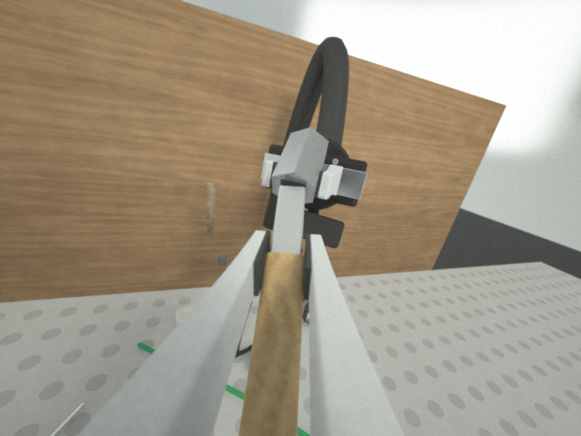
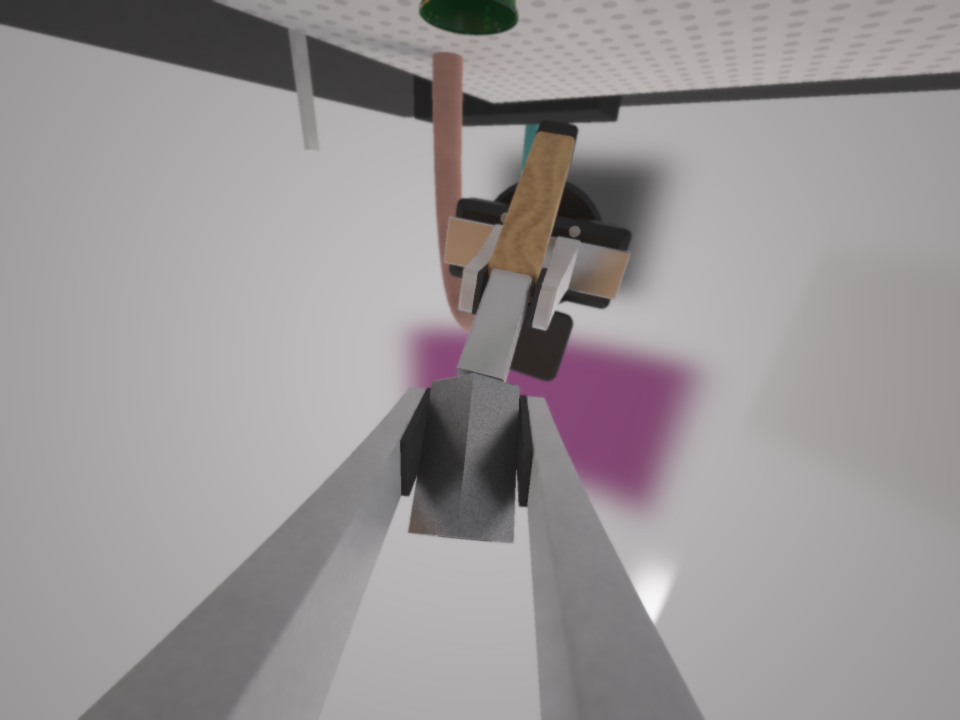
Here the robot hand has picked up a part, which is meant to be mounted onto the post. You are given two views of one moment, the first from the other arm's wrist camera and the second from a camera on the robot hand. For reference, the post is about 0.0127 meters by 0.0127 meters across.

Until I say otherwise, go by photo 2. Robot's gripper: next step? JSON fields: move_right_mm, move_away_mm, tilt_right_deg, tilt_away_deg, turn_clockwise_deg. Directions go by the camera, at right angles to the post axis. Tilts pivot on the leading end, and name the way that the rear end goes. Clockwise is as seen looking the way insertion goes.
{"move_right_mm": 0.0, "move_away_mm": 0.0, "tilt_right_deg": -11, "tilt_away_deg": 1, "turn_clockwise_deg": 2}

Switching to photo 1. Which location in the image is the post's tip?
(292, 194)

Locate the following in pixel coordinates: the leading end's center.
(292, 190)

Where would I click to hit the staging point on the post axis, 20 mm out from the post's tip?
(294, 166)

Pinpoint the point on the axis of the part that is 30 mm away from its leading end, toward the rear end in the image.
(306, 152)

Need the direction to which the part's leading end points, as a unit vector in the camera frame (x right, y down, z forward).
[-0.27, 0.81, -0.52]

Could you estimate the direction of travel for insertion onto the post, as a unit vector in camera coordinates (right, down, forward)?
[-0.08, 0.83, -0.55]

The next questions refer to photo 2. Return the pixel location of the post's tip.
(479, 383)

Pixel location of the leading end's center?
(476, 392)

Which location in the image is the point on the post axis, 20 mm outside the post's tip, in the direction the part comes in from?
(457, 454)

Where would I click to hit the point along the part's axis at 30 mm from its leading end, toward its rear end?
(465, 512)

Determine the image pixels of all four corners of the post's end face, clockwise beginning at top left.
(456, 367), (503, 379), (501, 398), (459, 386)

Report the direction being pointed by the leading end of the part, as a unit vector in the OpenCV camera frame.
[0.09, -0.89, 0.46]

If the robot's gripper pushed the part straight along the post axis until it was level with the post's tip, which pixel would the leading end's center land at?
(479, 383)

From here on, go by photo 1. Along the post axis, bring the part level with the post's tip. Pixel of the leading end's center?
(292, 194)
